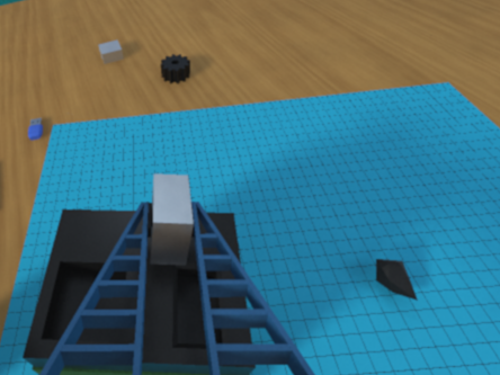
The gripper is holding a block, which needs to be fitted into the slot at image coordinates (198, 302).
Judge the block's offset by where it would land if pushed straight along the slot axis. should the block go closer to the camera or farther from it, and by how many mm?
closer to the camera, 25 mm
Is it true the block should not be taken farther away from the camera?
Yes
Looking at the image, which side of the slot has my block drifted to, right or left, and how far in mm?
Left, 16 mm
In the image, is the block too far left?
Yes
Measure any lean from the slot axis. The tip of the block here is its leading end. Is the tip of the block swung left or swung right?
It's swung left.
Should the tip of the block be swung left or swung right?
It should be swung right.
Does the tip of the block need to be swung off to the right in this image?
Yes.
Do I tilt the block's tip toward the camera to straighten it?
No.
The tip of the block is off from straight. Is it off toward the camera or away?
toward
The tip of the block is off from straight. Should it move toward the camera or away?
away
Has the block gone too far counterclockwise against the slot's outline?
Yes
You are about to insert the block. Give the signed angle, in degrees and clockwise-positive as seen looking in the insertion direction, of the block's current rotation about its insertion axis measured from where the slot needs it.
-2°
